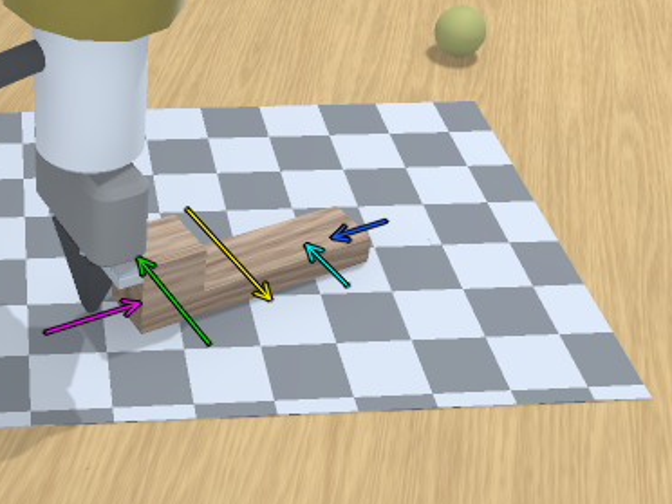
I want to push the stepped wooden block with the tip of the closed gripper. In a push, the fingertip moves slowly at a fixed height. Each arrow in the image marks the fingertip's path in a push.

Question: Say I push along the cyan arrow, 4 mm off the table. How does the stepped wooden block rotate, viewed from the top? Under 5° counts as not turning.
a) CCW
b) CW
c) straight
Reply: a
